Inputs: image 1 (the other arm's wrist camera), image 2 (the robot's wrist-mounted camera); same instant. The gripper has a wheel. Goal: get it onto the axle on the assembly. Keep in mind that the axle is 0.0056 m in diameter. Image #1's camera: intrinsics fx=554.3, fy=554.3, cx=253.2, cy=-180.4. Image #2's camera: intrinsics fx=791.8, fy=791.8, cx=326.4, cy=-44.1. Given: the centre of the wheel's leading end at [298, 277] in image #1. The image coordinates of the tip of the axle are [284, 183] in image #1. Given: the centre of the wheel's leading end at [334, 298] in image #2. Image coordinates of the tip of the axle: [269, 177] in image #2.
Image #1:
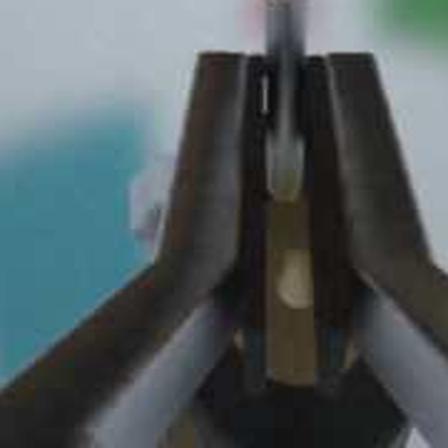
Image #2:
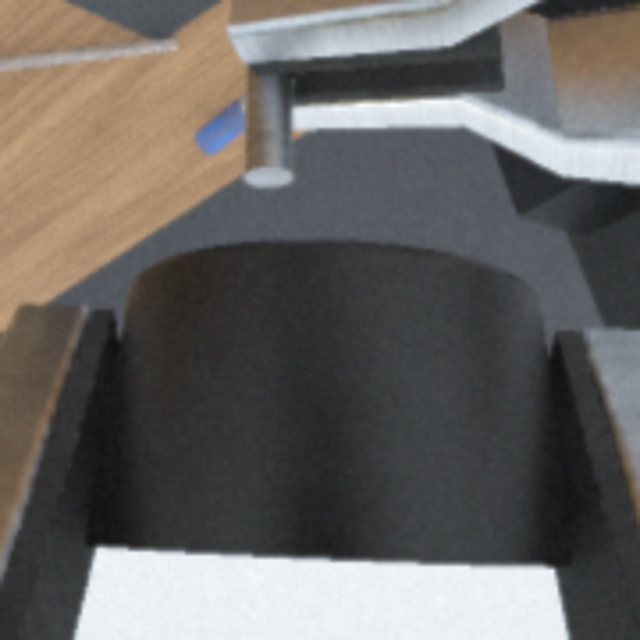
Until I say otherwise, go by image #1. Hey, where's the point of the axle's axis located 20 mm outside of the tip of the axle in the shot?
[284, 256]

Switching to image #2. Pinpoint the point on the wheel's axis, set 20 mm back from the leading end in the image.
[327, 539]

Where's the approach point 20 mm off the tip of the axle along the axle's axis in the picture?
[267, 374]

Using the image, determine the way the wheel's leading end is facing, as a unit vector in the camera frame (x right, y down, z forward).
[0.03, -0.81, 0.59]

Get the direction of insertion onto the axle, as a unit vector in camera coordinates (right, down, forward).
[-0.04, -0.78, 0.62]

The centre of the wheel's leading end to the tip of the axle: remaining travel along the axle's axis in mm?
13.1 mm

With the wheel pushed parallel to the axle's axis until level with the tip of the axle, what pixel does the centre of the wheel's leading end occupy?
[329, 177]

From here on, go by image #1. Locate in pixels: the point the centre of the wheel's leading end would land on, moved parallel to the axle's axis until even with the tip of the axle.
[299, 228]

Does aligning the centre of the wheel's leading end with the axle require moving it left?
yes

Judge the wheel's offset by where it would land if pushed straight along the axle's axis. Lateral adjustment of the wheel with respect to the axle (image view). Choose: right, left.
Left

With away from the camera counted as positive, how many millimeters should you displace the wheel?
6.4 mm

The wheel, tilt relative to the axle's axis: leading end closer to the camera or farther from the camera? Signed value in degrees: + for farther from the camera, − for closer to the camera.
-5

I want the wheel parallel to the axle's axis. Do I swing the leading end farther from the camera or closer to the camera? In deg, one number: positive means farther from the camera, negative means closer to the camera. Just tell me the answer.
5

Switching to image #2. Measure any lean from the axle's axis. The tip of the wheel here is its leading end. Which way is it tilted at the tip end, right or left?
right

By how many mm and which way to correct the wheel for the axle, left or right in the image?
6.8 mm left
